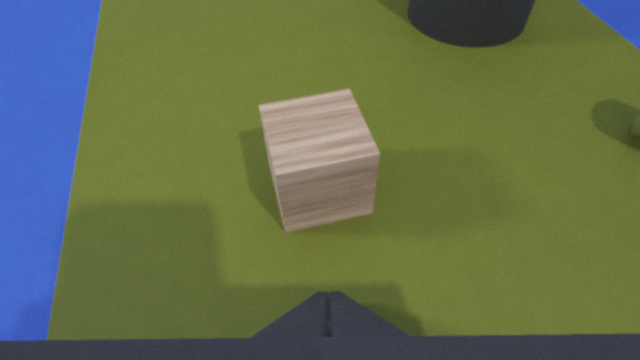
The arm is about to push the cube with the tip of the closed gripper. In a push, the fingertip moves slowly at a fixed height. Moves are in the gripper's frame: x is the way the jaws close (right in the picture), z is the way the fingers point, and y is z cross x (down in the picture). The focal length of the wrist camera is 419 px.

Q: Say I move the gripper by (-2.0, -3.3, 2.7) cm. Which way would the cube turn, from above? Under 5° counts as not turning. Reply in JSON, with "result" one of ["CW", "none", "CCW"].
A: {"result": "CW"}
